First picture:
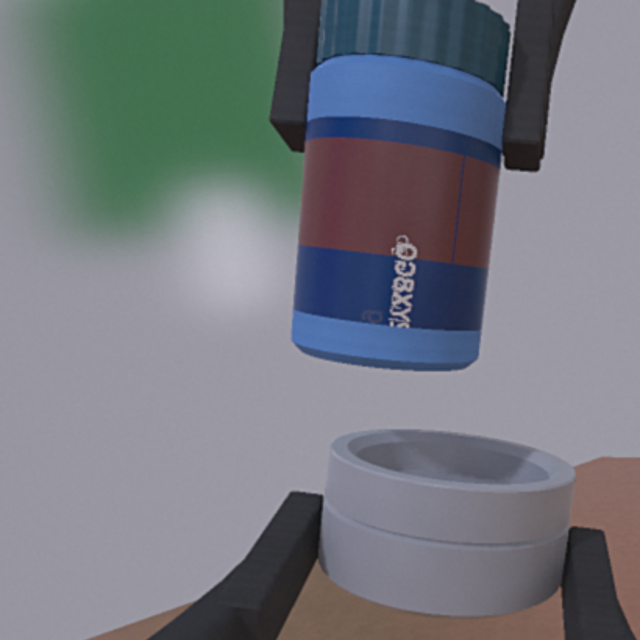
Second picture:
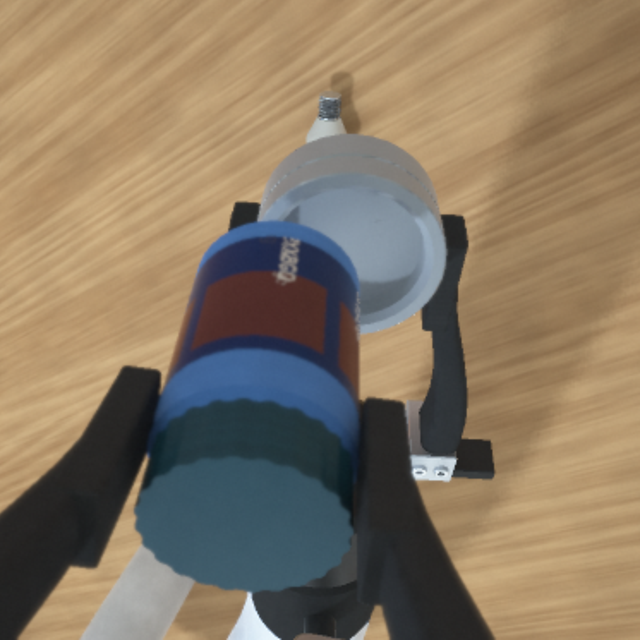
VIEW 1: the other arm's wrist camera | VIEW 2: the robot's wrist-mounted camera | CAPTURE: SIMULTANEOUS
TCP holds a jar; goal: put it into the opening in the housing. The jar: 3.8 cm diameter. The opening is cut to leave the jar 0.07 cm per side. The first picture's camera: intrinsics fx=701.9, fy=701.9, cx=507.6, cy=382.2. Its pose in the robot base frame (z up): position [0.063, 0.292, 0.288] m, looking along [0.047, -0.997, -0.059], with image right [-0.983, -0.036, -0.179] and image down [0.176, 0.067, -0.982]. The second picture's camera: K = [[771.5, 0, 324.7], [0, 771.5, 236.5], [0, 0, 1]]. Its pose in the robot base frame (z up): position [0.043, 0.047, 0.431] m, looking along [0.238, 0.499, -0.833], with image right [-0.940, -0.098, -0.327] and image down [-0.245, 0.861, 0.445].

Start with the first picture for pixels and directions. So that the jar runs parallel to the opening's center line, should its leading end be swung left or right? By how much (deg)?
1° left
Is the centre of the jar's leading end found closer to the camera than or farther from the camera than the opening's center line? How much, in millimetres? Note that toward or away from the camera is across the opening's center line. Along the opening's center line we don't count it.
5.5 mm farther
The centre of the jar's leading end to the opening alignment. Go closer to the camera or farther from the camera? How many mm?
5.5 mm closer
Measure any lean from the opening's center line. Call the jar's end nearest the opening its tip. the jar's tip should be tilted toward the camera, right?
yes
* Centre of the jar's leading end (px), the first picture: (385,357)
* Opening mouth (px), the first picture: (455,454)
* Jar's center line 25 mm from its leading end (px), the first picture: (397,234)
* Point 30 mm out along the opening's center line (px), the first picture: (473,308)
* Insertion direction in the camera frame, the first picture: [-0.13, 0.99, 0.11]
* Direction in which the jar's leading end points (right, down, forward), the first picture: [-0.12, 0.98, 0.14]
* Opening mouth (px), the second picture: (349,259)
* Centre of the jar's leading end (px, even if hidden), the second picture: (278,283)
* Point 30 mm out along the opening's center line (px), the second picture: (349,334)
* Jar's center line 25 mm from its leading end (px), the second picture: (268,357)
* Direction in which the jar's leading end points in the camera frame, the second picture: [0.04, -0.56, 0.83]
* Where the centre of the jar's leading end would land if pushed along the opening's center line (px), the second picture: (284,243)
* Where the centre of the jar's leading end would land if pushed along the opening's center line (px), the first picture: (376,440)
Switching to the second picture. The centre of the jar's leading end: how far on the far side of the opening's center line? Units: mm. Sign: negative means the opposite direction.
-3.7
